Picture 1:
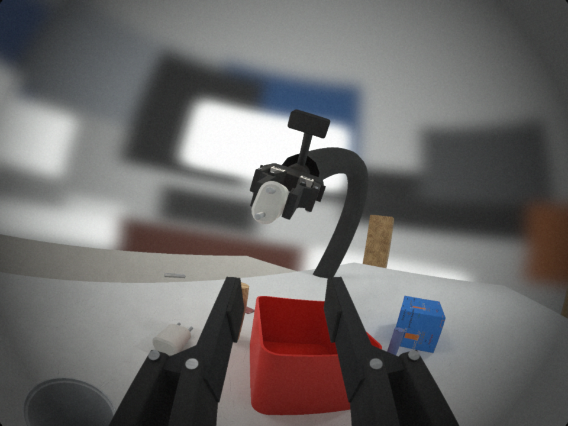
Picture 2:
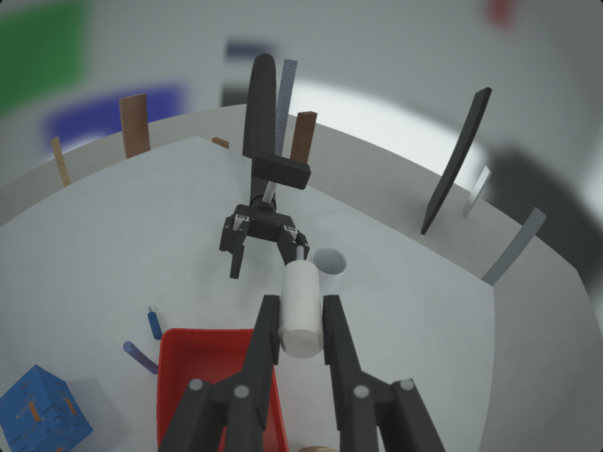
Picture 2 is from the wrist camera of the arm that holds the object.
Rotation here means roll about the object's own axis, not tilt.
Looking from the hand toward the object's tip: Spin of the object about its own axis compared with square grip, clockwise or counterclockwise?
counterclockwise

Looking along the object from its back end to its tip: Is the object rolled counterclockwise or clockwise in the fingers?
counterclockwise

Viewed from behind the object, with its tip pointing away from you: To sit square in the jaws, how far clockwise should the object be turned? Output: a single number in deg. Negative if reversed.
+5
